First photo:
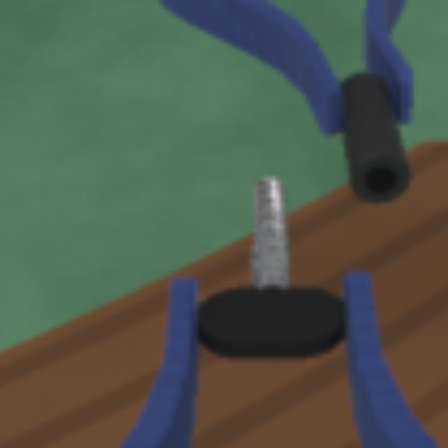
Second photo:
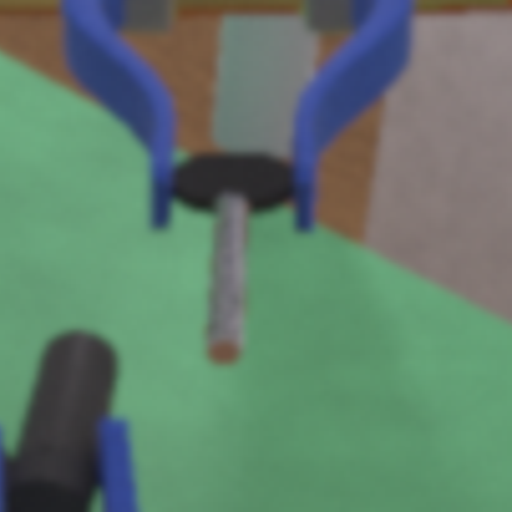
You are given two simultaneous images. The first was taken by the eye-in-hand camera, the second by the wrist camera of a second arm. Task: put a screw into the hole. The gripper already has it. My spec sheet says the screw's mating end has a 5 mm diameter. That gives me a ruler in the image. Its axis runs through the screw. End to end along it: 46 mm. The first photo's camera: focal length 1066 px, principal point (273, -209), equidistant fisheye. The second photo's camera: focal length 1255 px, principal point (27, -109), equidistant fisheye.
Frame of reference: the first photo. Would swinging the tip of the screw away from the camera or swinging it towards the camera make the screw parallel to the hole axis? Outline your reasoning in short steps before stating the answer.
If it were straight, the screw would be seen about 33° from end-on
It's seen about 26° from end-on
Its rear end leans 33 - 26 = 7° towards the camera, so its tip points away from the camera
Answer: Towards
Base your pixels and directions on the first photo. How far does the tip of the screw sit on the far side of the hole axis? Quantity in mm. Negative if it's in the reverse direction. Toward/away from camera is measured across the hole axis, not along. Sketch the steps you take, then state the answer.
The first photo: tip at (269, 189), hole at (380, 179)
The second photo: tip at (223, 353), hole at (80, 360)
Let g be the gap along the axis, d the offset away from the first photo's camera, and s the offset to the right in the first photo
s ≈ -17.8 mm
In the first photo it looks -2.0 mm out along the axis: 0.55 g + 0.83 d + 0.08 s = -2.0
In the second photo it looks 4.6 mm out along the axis: 0.59 g - 0.8 d - 0.09 s = 4.6
Solving: g = 2.2 mm, d = -2.1 mm
Answer: -2.1
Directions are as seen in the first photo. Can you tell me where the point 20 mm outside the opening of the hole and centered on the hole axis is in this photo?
(395, 252)
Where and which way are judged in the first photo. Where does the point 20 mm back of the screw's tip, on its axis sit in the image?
(270, 250)
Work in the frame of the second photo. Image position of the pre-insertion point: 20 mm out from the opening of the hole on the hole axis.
(99, 279)
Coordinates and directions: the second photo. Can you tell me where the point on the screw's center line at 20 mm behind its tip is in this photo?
(229, 258)
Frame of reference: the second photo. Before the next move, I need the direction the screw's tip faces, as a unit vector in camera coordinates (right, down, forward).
[-0.17, 0.35, -0.92]
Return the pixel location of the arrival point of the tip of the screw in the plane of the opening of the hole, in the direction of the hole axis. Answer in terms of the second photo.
(223, 362)
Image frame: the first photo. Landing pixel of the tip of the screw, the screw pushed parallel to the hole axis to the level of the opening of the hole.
(269, 182)
